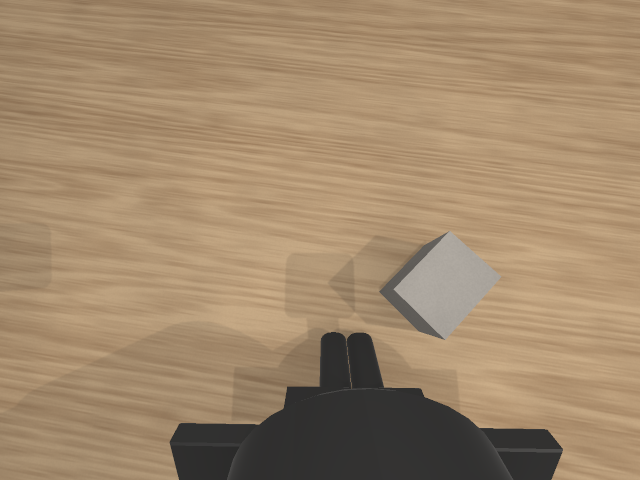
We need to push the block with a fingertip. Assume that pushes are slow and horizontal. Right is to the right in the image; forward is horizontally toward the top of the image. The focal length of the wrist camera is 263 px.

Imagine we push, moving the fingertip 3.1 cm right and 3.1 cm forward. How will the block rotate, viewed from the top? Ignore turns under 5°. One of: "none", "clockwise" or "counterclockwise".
clockwise
